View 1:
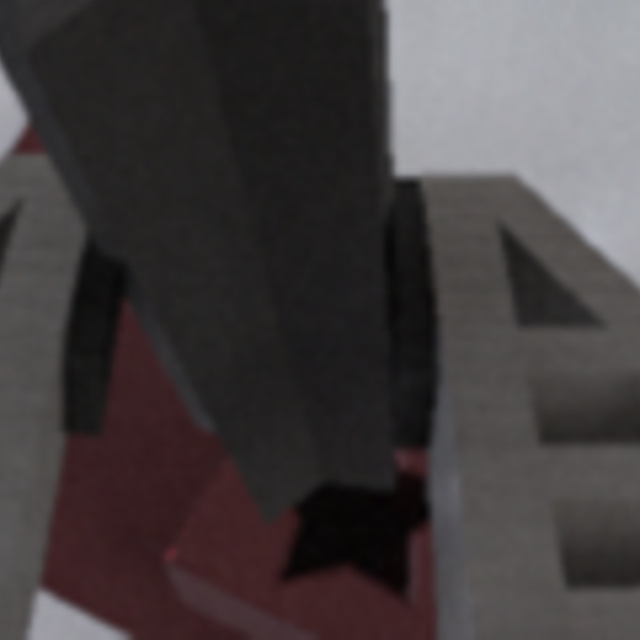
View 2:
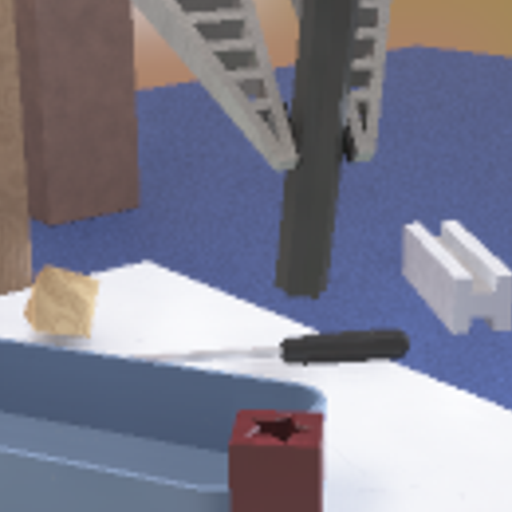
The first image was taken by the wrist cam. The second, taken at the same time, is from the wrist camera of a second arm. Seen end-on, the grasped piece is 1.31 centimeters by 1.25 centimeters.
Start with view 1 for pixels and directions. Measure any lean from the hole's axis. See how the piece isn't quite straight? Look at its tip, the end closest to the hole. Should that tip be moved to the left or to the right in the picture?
Left
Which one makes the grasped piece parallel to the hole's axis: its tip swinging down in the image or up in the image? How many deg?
up, 2.5°
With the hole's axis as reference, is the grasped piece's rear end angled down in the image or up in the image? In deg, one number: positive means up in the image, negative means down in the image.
2.5
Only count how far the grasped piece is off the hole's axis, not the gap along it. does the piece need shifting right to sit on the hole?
yes
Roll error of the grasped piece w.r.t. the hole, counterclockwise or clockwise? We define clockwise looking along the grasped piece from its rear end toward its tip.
counterclockwise
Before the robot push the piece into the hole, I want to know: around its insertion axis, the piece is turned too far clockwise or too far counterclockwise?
Too far counterclockwise
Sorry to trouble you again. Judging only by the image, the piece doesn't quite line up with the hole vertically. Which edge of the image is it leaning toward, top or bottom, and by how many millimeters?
Top, 1.9 mm
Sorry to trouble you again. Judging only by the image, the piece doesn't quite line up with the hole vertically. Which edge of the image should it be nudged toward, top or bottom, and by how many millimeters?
Bottom, 1.9 mm
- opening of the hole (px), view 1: (359, 508)
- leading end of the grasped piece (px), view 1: (306, 426)
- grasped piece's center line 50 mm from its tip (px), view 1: (243, 197)
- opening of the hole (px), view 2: (277, 427)
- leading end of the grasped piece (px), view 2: (301, 291)
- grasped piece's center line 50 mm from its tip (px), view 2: (322, 89)
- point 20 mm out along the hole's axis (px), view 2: (277, 355)
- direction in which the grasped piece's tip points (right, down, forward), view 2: [-0.04, 0.93, 0.37]
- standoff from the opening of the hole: 36.8 mm
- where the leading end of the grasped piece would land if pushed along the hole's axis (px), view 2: (300, 426)
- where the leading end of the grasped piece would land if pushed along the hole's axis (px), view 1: (290, 488)
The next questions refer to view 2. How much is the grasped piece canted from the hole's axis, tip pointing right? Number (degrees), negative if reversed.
-5.3
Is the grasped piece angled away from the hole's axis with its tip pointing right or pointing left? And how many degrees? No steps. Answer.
left, 5.3°
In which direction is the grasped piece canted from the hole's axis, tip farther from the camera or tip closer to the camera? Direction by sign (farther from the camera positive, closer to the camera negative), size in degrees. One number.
0.3
